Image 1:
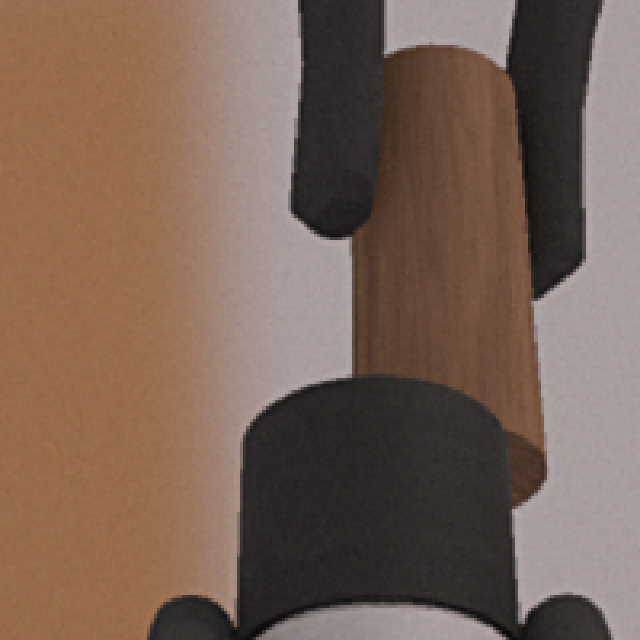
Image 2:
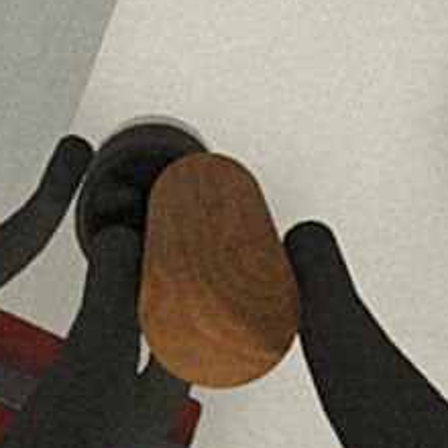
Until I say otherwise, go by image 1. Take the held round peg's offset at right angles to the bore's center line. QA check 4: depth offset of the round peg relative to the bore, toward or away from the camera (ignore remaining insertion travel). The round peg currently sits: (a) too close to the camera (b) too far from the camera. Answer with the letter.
b

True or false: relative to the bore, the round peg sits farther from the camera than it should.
True

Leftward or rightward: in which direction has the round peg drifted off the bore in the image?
Rightward

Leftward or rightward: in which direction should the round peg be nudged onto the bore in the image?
Leftward

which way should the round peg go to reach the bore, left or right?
left
